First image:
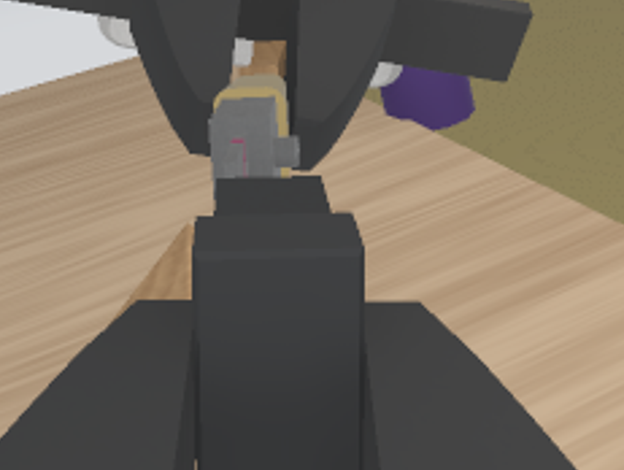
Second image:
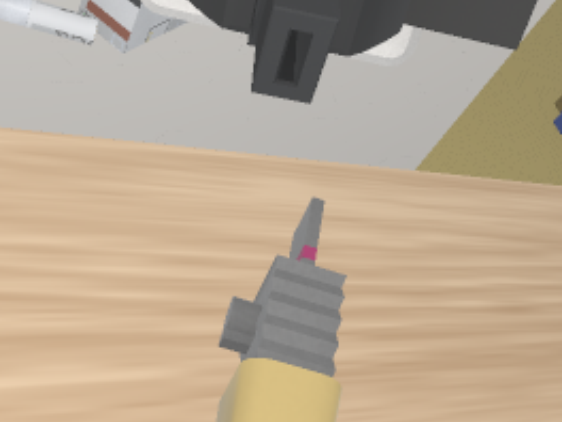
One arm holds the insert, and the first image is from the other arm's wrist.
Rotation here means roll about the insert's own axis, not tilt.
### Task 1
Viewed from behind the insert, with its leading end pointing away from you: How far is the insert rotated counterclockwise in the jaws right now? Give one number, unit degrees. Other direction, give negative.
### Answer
-14

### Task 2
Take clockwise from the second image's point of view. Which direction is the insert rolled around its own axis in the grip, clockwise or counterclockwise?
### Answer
Clockwise

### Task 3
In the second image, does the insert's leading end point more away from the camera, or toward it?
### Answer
Away

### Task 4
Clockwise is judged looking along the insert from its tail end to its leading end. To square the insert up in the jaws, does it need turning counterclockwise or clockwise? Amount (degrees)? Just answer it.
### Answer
Counterclockwise, 14°
